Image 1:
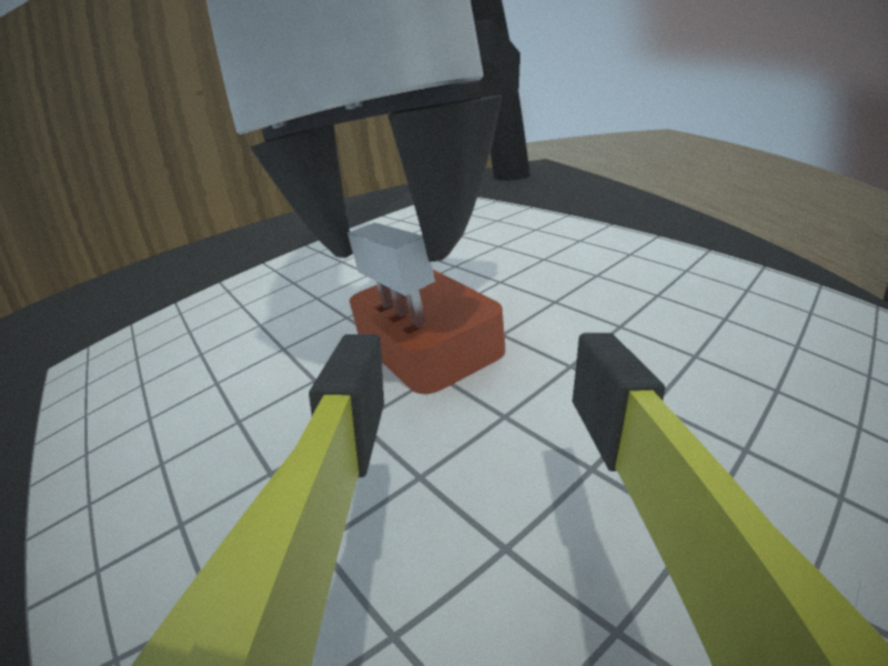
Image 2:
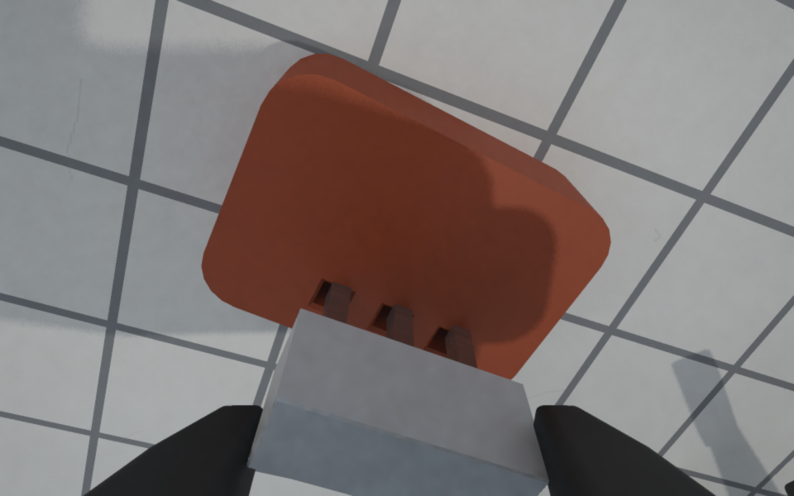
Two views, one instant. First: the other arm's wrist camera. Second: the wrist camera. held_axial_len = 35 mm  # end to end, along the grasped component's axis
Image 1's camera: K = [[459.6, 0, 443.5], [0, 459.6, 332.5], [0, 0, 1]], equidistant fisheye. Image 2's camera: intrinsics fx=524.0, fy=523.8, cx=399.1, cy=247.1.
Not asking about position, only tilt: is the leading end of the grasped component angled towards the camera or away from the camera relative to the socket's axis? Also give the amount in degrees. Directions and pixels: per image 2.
towards, 1°
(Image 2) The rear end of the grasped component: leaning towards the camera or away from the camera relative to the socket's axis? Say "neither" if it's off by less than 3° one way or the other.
neither
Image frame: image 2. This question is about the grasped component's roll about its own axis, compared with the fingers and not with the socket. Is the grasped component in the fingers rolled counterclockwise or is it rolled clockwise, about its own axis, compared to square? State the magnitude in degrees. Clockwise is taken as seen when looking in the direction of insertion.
clockwise, 24°
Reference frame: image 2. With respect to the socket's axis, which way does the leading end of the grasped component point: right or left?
right
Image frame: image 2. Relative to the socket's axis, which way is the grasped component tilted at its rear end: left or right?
left
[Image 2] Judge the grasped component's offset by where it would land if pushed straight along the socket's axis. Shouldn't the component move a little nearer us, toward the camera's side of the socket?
No
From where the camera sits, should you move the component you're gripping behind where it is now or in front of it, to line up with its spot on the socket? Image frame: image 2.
Behind
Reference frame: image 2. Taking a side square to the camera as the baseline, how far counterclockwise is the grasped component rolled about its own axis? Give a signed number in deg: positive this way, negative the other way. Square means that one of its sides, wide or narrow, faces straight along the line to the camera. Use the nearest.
-24
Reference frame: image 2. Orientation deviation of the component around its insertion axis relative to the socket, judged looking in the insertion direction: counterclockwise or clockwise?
counterclockwise
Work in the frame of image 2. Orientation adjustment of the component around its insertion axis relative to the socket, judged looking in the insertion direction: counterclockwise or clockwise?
clockwise
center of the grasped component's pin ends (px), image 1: (403, 313)
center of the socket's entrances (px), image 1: (396, 317)
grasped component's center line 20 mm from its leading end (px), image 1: (392, 269)
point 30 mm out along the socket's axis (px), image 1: (382, 248)
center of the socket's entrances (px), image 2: (390, 322)
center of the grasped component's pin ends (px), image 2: (399, 313)
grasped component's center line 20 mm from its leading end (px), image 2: (399, 392)
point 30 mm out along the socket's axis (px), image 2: (395, 452)
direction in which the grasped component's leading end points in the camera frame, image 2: [0.00, -0.49, 0.87]
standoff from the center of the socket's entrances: 1 mm
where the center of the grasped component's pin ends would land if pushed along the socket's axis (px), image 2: (399, 312)
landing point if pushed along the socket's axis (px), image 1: (403, 314)
